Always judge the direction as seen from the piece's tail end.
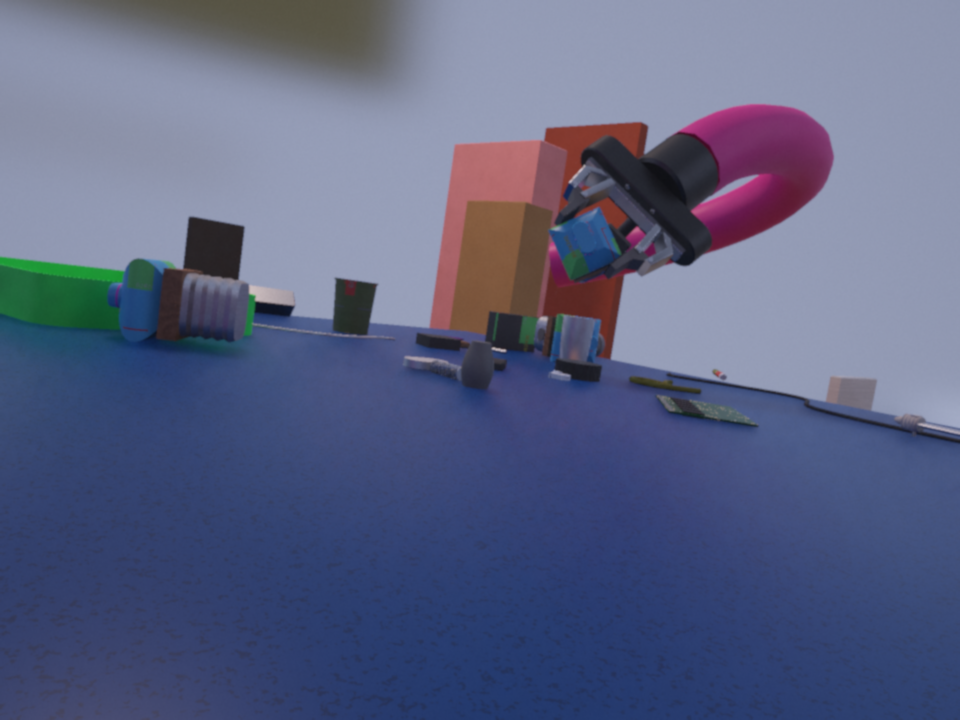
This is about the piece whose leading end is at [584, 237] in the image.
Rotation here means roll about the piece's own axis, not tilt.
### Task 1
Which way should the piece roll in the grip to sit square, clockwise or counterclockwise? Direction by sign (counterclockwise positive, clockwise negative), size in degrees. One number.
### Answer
-19
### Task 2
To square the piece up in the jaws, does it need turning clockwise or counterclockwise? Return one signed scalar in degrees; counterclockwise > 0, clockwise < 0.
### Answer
-19
